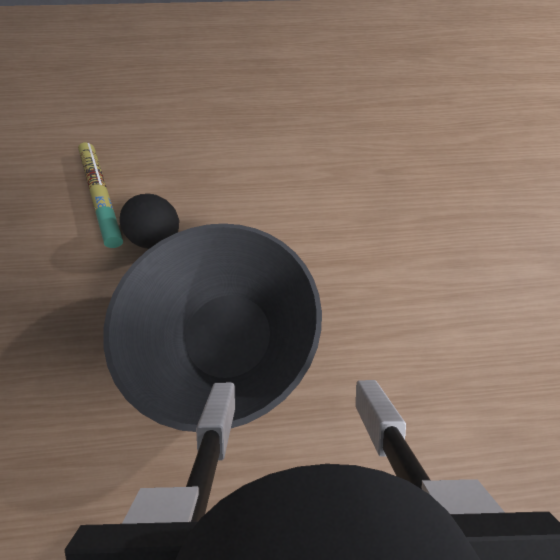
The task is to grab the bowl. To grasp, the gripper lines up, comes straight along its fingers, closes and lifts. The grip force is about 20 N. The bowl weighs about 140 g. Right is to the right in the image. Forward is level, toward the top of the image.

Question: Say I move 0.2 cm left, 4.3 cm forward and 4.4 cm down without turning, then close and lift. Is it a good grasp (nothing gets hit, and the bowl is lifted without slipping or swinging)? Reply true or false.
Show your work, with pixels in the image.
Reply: Open fingertips: [243, 331] and [328, 330]
Their height above the table: 4.8 cm
Way in: clear.
The fingers overlap it by 2.1 cm from their tips.
Width at the pads: 1.4 cm
Once gripped, the pads press on it about 20° from head-on.
Weight: about 140 g
Center of mass: [223, 325]
That's more twist than the pads can resist.
Answer: false

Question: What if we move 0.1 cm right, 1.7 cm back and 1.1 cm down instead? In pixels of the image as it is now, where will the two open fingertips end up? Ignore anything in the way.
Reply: [236, 435] and [355, 433]

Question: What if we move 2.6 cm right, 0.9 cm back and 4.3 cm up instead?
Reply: [294, 417] and [469, 413]
